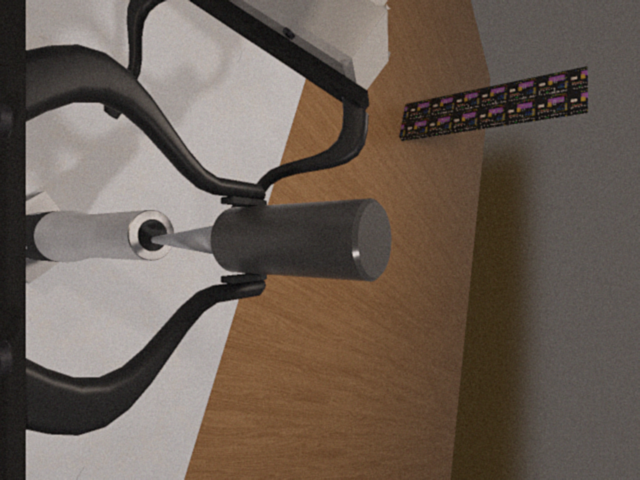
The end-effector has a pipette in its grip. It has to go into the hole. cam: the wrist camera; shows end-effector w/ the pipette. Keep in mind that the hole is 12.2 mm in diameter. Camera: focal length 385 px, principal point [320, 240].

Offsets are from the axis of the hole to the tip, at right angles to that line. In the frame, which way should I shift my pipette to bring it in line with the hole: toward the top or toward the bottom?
top
